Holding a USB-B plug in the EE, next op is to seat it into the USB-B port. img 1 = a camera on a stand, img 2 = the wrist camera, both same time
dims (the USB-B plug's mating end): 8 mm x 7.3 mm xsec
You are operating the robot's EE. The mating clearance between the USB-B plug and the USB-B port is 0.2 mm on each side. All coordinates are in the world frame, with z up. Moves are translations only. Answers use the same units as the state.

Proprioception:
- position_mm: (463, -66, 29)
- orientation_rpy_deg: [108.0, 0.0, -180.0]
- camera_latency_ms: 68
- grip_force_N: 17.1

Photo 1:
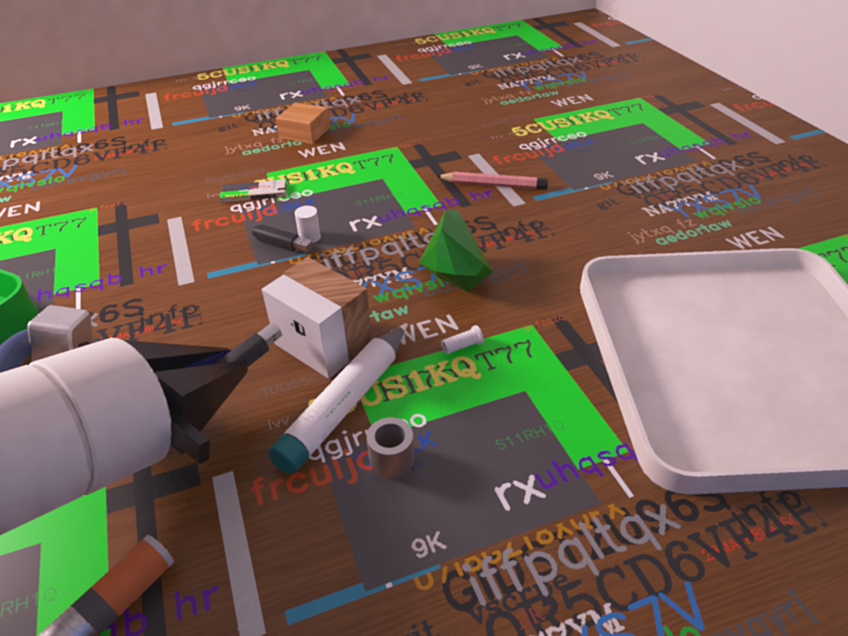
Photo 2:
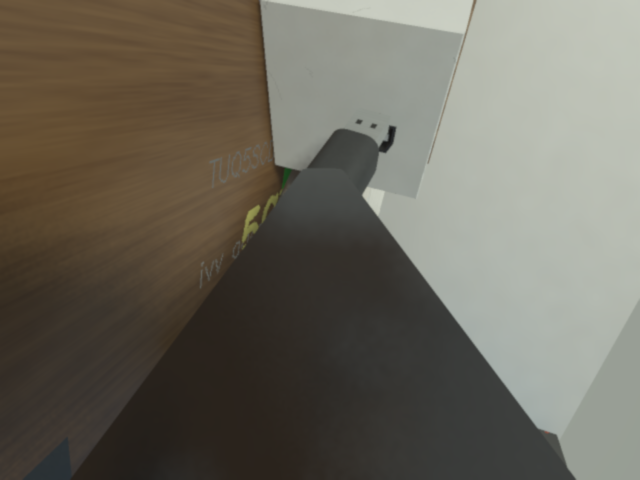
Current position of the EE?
(463, -66, 29)
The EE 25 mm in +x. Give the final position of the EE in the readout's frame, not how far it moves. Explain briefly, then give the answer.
Now at (463, -66, 29)
Move by (25, 0, 0)
x: 463 + 25 = 488
y: -66 + 0 = -66
z: 29 + 0 = 29
=> (488, -66, 29)
